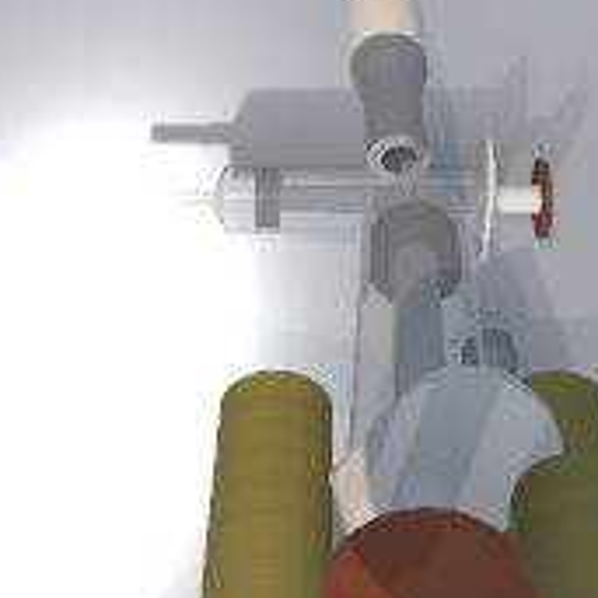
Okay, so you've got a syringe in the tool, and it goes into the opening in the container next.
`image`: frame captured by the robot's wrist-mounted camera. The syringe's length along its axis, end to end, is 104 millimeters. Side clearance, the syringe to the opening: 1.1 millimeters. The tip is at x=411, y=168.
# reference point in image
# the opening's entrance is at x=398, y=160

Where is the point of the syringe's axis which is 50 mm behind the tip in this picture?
x=417, y=309
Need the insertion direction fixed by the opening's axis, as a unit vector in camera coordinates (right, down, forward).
[-0.02, -0.51, 0.86]
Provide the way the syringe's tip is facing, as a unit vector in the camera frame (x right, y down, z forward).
[0.05, -0.29, 0.96]
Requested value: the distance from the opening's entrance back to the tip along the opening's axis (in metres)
0.0006 m
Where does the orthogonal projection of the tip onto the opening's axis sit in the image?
x=398, y=162
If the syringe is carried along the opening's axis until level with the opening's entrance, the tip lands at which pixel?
x=411, y=166
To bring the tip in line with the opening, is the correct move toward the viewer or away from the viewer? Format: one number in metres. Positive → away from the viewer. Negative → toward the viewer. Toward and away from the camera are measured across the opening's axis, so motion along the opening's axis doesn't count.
-0.0017
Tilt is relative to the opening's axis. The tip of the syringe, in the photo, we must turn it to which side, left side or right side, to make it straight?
left
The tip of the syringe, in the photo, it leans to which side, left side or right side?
right
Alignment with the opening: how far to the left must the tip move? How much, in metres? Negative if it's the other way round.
0.0023
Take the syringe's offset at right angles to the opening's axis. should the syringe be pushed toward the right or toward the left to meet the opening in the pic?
toward the left
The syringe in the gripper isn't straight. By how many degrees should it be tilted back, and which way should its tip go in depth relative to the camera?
14°, tip toward the camera
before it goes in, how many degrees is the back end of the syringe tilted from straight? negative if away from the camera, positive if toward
+14°
